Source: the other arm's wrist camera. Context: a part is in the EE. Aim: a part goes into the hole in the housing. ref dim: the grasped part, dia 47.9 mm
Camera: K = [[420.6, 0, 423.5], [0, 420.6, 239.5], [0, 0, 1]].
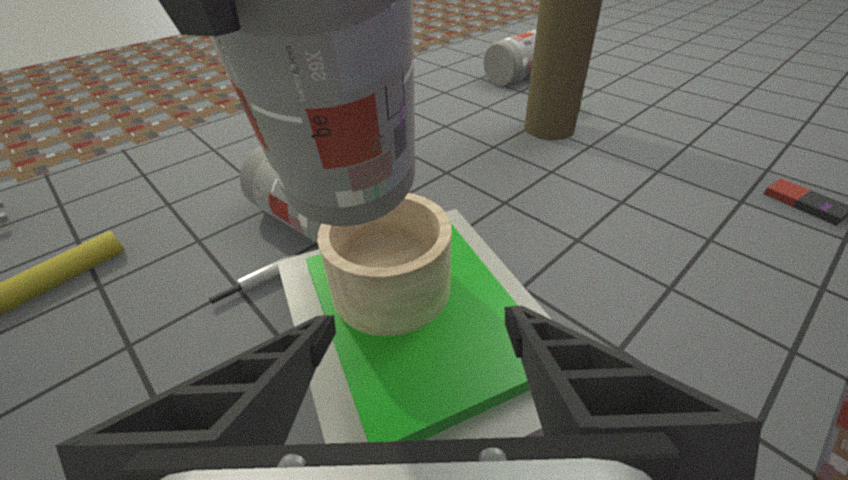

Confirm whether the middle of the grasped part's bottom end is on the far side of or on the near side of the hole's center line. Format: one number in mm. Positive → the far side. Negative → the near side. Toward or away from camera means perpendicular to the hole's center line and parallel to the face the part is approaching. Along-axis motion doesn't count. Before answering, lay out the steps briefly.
Leading end at (349, 173), hole at (384, 228)
Gap along the axis ≈ 37.1 mm
Pushed straight in, it lands at (361, 249)
Its miss has a component of 17.5 px to the near side
Scale that way ≈ 1.49 px/mm
Offset = 17.5 / 1.49 = 11.7 mm
So: -11.7
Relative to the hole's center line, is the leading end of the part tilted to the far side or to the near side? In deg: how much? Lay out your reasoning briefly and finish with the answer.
If it were straight, the part would be seen about 59° from end-on
It's seen about 40° from end-on
Its rear end leans 59 - 40 = 19° to the near side, so its leading end points to the far side
So: 19° to the far side
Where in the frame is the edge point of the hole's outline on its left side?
(329, 236)
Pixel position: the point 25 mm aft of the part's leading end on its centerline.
(337, 121)
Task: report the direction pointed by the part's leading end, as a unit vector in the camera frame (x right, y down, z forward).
[-0.01, 0.50, 0.86]
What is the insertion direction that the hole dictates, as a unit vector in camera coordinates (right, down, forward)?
[0.03, 0.76, 0.65]
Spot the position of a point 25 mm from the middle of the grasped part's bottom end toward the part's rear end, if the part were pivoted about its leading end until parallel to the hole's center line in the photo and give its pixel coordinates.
(338, 106)
